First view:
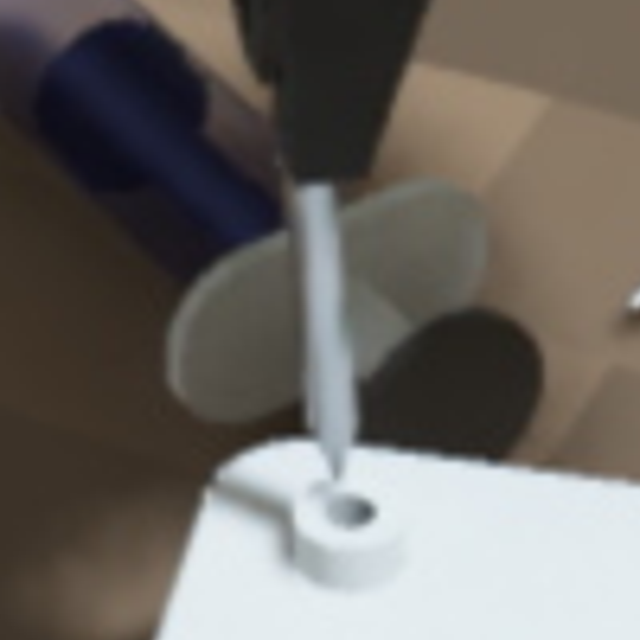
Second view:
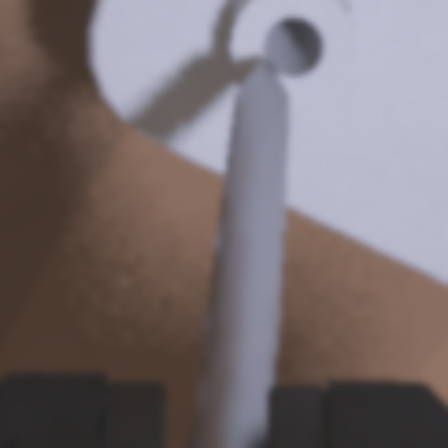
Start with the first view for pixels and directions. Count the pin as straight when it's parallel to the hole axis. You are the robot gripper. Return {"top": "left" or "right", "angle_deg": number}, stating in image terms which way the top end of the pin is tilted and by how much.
{"top": "left", "angle_deg": 5}
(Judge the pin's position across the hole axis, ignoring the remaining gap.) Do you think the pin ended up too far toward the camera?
No
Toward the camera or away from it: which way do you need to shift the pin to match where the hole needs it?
Toward
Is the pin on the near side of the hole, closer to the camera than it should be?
No
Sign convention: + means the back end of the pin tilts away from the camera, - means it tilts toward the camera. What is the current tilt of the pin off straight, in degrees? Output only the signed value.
+2
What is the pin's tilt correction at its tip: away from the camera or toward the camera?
The tip needs 2° away from the camera.
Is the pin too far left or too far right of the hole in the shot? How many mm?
Left, 0.7 mm
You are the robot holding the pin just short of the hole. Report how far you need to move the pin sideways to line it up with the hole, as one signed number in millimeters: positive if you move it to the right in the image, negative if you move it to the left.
+0.7 mm
